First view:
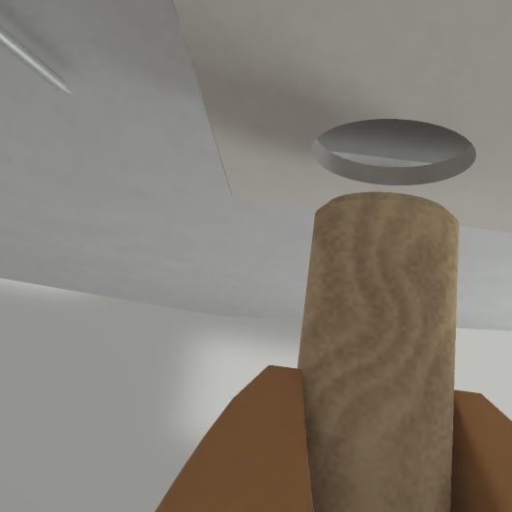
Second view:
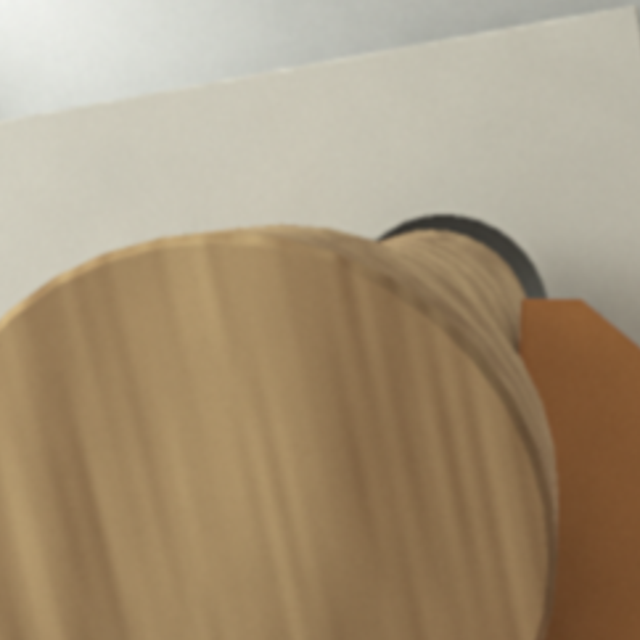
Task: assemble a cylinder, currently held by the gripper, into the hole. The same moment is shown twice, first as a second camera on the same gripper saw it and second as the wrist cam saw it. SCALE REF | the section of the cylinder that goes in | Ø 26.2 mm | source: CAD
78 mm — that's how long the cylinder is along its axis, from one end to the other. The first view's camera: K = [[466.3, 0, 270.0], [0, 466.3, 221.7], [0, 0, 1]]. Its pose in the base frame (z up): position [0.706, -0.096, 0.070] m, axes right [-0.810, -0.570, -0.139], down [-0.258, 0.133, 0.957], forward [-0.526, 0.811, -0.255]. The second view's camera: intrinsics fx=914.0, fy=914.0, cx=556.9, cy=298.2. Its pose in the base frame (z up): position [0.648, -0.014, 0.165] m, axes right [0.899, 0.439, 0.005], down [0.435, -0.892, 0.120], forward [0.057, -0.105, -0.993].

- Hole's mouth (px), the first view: (390,157)
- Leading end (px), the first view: (385,211)
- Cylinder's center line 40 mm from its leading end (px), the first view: (368,439)
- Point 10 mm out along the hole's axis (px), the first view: (386,206)
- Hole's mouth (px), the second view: (445,319)
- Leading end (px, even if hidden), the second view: (435,327)
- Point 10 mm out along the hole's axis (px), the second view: (436,329)
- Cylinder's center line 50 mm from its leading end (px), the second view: (352,421)
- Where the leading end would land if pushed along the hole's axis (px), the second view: (444,315)
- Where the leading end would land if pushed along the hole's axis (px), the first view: (389,158)

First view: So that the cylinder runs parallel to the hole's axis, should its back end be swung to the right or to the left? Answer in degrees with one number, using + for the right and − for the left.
0

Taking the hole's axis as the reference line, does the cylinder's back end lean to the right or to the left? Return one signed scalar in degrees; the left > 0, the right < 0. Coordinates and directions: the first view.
0

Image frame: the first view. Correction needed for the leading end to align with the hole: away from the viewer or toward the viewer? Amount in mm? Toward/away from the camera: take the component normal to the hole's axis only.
Toward, 0.4 mm

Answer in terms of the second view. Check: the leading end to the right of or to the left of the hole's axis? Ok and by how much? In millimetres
0.0 mm
